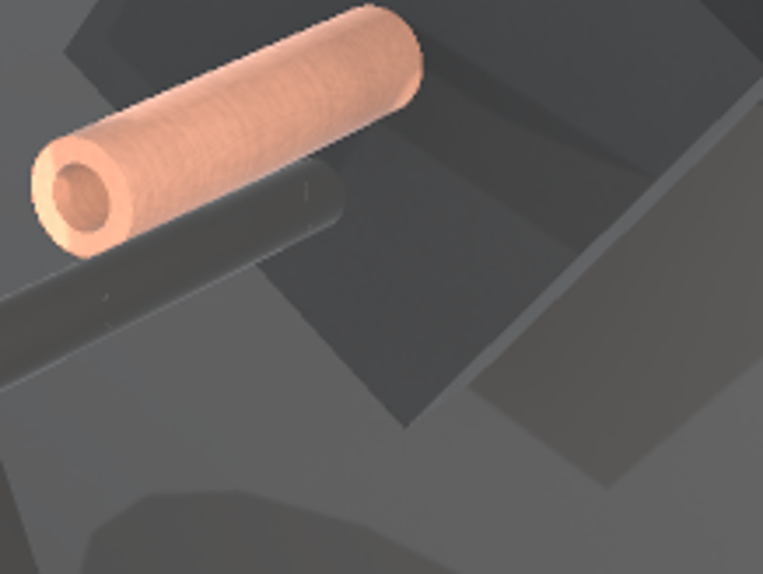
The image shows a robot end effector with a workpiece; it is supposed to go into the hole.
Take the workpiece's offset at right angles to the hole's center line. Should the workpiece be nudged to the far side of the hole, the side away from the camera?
Yes
